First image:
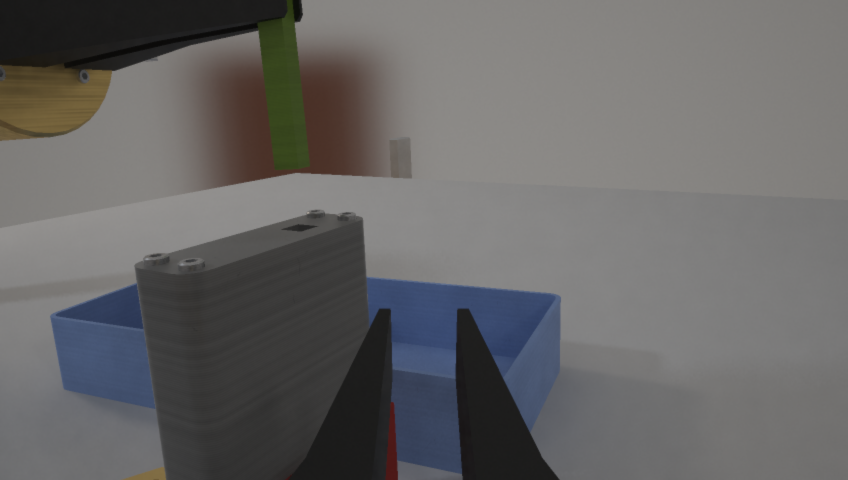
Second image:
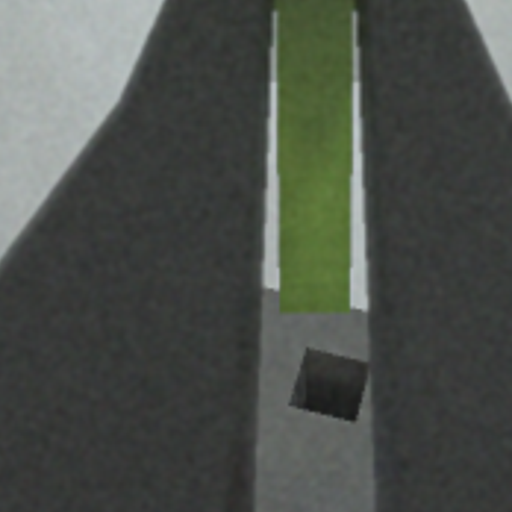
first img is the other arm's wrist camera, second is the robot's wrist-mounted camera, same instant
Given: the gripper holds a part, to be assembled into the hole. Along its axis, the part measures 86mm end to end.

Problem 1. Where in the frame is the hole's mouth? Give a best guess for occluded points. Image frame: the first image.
(299, 227)
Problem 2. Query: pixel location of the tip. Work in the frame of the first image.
(292, 168)
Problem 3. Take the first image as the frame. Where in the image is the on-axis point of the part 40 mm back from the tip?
(277, 31)
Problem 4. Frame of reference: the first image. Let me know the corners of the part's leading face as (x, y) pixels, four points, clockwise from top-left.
(274, 170), (287, 167), (310, 166), (298, 168)
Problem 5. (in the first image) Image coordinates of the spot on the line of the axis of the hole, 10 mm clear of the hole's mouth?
(296, 195)
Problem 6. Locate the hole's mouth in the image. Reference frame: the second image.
(330, 384)
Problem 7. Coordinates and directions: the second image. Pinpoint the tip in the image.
(314, 282)
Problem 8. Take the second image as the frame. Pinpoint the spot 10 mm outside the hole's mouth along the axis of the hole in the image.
(332, 322)
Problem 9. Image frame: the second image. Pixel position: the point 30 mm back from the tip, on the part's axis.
(314, 76)
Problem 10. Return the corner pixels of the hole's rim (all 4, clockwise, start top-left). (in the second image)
(306, 347), (371, 363), (356, 423), (288, 405)
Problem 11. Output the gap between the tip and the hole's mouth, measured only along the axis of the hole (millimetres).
18.1 mm
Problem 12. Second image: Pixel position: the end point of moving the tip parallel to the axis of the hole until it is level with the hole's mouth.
(312, 397)
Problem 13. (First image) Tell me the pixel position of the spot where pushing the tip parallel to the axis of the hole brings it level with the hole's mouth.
(297, 226)
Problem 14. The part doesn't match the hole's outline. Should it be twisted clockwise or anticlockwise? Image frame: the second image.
clockwise
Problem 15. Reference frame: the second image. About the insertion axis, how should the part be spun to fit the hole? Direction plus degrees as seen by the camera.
CW 15°
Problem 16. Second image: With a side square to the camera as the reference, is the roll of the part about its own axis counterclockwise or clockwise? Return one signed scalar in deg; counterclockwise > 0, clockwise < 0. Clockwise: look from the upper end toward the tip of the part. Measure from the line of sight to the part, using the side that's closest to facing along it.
0
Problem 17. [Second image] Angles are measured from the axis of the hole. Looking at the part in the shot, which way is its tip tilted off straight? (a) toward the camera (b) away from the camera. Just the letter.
b
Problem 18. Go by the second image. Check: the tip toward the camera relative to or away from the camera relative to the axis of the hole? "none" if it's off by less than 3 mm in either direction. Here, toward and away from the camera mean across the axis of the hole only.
none
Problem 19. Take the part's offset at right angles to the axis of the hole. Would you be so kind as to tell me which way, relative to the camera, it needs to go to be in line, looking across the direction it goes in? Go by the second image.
Away from the camera
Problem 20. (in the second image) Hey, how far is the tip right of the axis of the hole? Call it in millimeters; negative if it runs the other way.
-2.2
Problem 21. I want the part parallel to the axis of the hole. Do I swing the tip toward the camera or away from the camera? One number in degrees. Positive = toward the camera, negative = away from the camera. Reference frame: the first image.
-2
